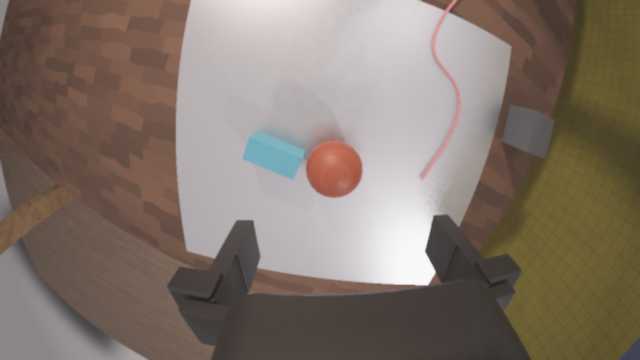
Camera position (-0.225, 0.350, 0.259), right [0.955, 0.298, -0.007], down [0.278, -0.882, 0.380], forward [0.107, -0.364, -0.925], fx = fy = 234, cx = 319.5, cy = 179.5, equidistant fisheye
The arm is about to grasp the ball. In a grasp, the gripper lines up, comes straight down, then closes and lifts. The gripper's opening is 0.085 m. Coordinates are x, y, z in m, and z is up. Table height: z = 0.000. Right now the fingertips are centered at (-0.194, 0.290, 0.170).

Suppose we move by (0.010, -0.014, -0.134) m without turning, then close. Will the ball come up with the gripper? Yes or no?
Yes
